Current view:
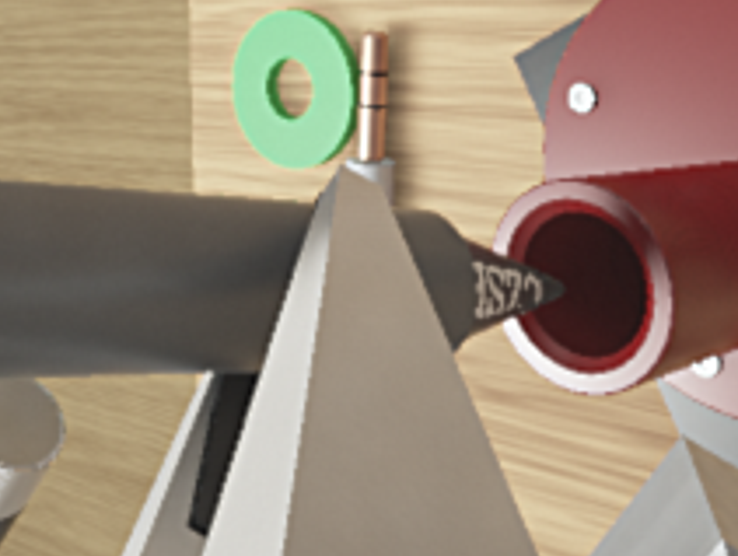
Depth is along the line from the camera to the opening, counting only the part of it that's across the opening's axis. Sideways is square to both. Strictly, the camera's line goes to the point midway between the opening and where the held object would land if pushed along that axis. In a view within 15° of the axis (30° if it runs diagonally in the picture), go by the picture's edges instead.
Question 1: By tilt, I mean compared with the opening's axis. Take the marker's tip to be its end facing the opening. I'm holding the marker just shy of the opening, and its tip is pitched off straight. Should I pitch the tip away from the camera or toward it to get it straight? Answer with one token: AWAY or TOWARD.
AWAY
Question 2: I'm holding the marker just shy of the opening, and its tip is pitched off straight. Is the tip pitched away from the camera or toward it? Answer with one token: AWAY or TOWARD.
TOWARD
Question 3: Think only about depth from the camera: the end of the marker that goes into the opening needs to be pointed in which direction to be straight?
Away from the camera
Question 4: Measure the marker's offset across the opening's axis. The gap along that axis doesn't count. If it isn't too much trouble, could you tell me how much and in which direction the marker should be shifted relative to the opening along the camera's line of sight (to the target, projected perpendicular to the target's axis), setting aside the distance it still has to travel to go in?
1.8 mm toward the camera
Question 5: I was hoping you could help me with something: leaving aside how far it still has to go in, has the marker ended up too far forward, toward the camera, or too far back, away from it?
back
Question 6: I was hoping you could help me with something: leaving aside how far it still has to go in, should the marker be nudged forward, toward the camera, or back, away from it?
forward
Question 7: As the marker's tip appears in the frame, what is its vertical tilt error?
Tip tilted down
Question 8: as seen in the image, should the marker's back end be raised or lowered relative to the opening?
it should be lowered.
